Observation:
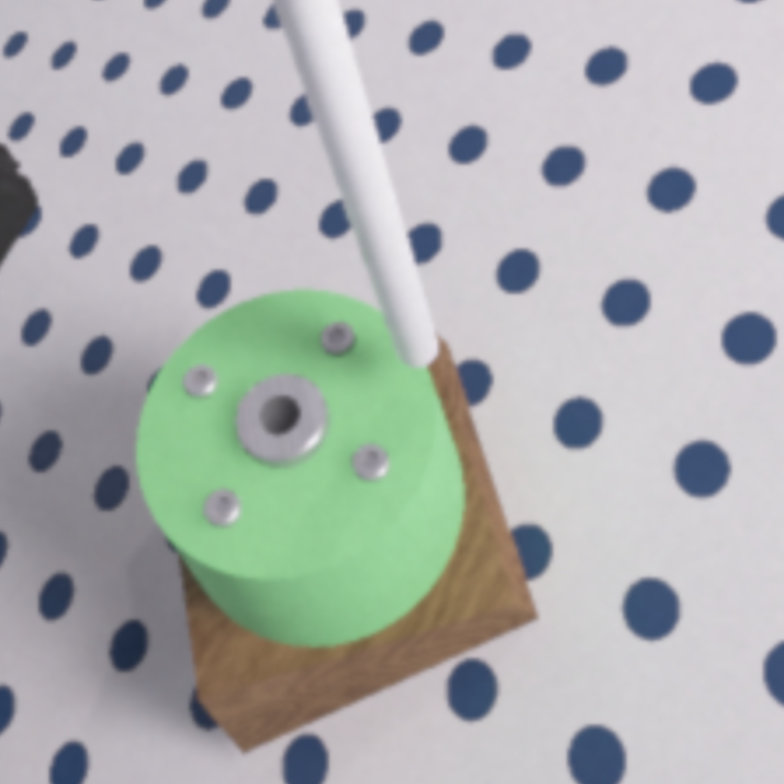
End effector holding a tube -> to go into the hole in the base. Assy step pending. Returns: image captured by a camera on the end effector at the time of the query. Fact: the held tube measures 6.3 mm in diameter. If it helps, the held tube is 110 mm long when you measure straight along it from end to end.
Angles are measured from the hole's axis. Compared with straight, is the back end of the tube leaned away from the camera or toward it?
Toward the camera
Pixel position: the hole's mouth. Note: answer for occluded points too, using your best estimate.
(279,415)
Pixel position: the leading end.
(416,347)
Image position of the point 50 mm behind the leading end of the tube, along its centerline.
(358,165)
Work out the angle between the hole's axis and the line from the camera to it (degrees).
32°
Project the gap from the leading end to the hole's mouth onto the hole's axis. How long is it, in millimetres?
7.5 mm
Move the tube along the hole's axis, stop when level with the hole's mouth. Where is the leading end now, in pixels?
(425,373)
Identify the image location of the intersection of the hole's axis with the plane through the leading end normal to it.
(267,390)
